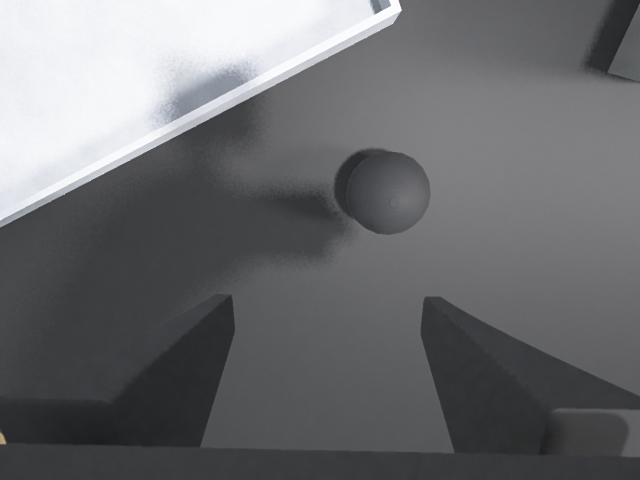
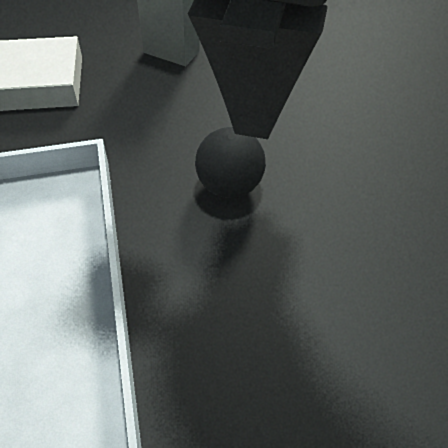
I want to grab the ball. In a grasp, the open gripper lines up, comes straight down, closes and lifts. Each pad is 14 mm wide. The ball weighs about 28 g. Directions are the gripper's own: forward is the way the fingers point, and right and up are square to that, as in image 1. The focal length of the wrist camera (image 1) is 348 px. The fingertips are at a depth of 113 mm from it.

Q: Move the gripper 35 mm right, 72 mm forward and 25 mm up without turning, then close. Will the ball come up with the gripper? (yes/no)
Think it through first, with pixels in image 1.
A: Open fingertips: (336, 195) and (460, 195)
Their height above the table: 39 mm
Way in: clear.
The fingers overlap it by 5 mm from their tips.
They meet a corner or a slope.
That's too steep for friction to hold.
Answer: no

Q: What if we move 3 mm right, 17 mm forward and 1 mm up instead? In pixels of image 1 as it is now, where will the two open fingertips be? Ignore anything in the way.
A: (253, 286) and (418, 288)

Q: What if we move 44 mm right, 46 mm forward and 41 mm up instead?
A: (361, 169) and (512, 170)

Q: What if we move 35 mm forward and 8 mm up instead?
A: (254, 252) and (402, 254)

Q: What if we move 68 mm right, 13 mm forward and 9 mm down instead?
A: (429, 317) and (599, 320)
